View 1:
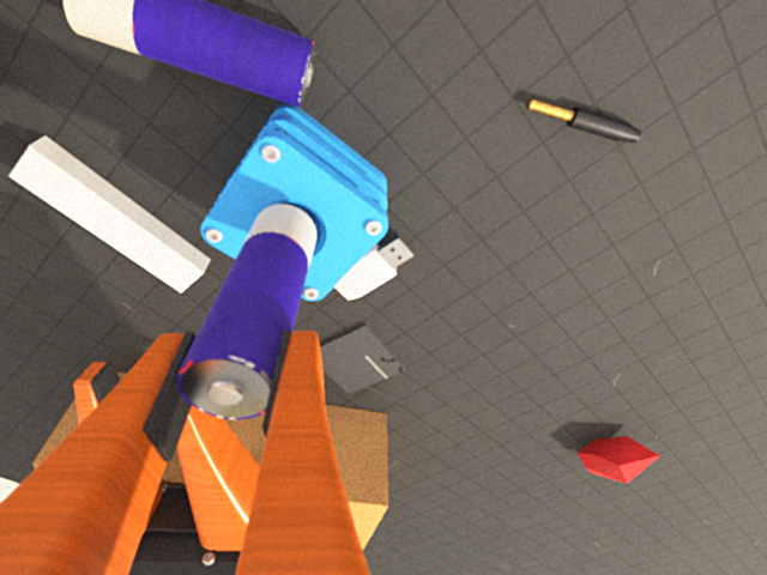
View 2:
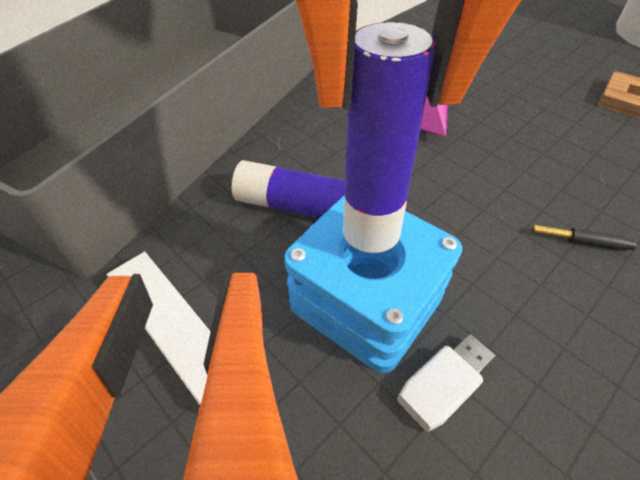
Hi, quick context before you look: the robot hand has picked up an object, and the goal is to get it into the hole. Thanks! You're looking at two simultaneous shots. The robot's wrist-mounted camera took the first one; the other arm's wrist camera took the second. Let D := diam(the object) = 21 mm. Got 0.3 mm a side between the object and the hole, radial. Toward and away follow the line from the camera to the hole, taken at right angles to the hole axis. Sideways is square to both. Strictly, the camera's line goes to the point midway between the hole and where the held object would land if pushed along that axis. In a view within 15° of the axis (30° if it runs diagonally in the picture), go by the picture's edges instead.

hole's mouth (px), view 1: [291, 232]
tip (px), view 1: [285, 231]
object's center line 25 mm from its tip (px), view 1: [270, 273]
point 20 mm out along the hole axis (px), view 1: [281, 264]
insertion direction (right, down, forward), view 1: [0.00, -0.64, 0.77]
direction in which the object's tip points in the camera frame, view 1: [0.01, -0.61, 0.79]
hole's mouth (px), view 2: [371, 252]
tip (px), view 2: [371, 231]
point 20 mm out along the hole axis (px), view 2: [377, 216]
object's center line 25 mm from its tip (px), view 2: [377, 179]
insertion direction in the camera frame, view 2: [0.00, 0.63, 0.78]
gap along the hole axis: 7.0 mm
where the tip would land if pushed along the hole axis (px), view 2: [369, 243]
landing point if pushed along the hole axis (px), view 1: [289, 221]
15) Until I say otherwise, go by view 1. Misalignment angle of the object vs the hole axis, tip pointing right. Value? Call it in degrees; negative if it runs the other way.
1.4
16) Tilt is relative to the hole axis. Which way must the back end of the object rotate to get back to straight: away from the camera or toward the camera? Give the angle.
Away from the camera, 1.8°
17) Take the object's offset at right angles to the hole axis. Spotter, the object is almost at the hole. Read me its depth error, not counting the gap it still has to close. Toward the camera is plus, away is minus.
+3.9 mm
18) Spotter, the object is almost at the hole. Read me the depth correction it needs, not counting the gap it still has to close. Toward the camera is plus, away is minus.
-3.9 mm
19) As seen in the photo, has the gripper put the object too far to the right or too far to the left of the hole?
It has put it too far to the left.
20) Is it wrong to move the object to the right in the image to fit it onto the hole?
No
